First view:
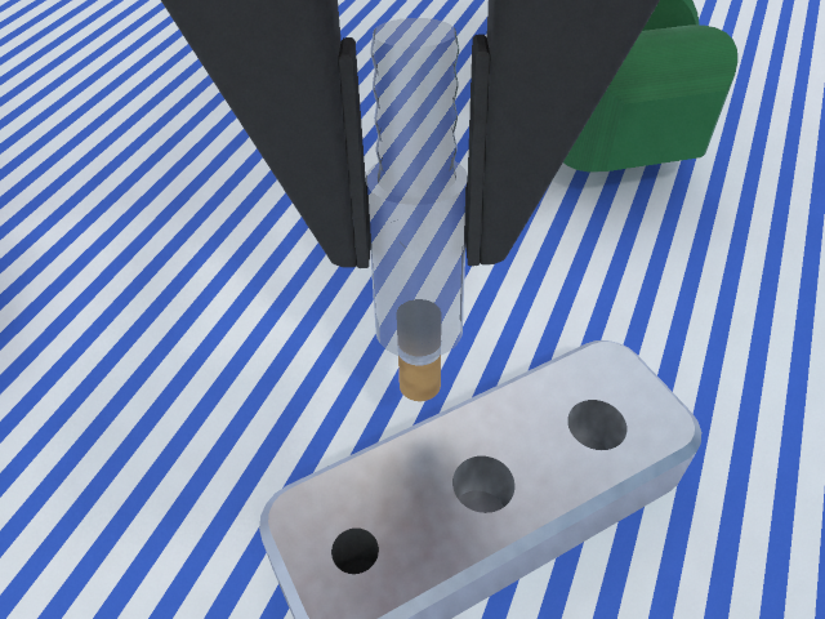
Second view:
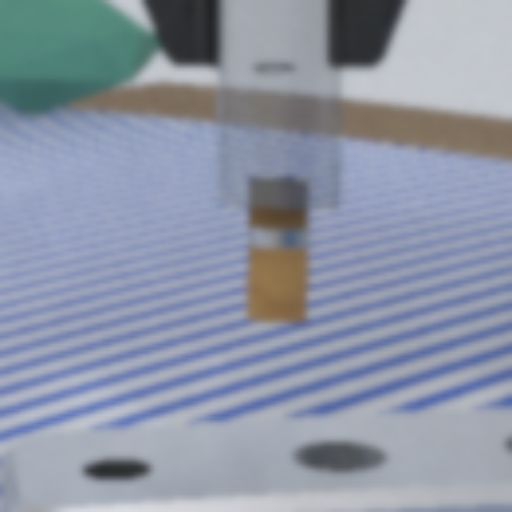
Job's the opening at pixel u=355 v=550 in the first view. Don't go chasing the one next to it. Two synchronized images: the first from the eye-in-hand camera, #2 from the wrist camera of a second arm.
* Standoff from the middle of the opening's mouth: 11 mm
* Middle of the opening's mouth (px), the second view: [116, 469]
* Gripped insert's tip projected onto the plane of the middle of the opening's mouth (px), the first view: [419, 423]
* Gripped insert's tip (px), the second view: [277, 320]
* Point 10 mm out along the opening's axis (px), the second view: [112, 373]
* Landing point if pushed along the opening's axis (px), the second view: [278, 416]
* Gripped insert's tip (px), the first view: [420, 386]
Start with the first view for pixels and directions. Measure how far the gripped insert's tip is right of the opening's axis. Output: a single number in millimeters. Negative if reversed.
11
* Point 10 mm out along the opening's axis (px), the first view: [351, 521]
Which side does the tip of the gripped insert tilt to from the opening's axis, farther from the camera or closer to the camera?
Closer
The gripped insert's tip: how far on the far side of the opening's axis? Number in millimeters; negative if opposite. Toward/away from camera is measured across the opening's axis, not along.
21
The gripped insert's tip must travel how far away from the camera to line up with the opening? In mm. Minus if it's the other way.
-21
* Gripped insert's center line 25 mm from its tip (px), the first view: [418, 258]
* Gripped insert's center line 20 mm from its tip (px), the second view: [279, 133]
